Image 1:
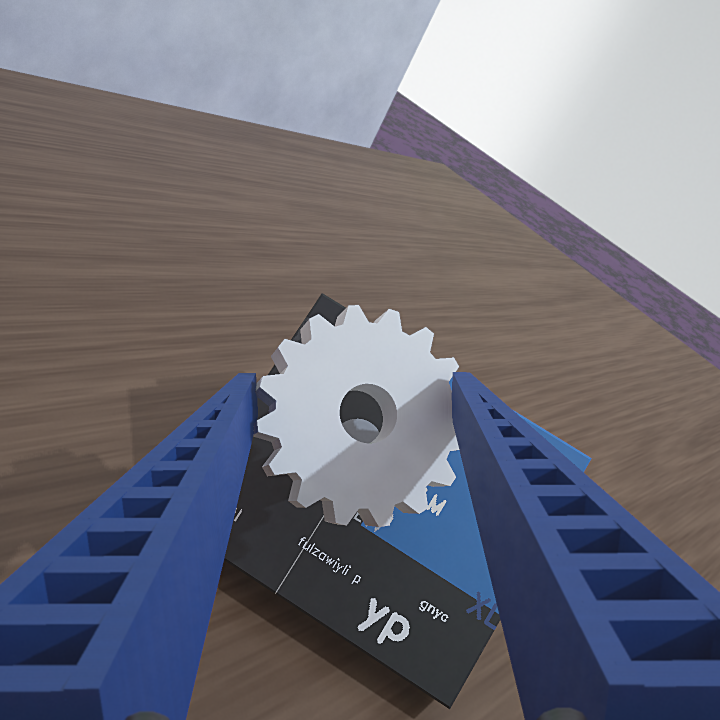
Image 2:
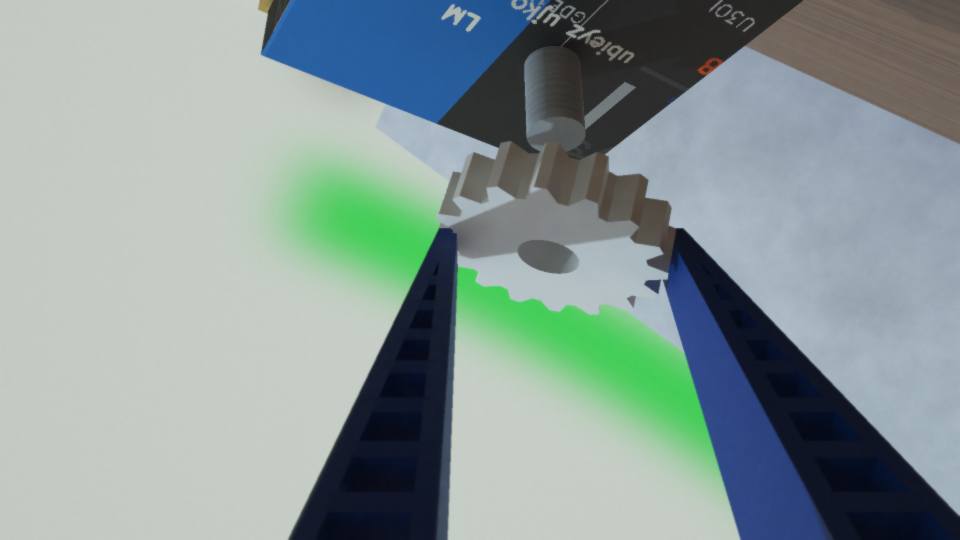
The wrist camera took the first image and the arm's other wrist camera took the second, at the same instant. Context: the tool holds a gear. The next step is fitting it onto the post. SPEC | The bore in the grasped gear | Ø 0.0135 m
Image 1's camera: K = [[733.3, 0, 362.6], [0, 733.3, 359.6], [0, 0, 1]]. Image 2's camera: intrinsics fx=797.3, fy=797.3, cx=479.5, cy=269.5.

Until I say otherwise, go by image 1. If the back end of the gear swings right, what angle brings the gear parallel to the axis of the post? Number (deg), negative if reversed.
-15
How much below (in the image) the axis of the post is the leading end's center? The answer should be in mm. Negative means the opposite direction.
-4.7
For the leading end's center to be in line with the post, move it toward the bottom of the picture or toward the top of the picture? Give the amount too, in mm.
4.7 mm down
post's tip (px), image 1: [357, 443]
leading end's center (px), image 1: [355, 418]
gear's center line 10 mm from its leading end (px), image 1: [367, 413]
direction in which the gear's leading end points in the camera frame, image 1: [-0.27, 0.18, 0.95]
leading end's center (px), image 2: [559, 214]
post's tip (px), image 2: [556, 135]
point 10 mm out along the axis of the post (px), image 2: [558, 172]
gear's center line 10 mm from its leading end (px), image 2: [549, 253]
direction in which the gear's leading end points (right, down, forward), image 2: [0.26, -0.85, 0.46]
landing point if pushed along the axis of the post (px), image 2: [555, 148]
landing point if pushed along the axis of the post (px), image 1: [355, 425]
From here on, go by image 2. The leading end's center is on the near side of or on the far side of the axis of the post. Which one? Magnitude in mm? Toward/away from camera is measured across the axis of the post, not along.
4.7 mm to the far side
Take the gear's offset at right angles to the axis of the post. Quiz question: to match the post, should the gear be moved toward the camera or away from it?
Toward it
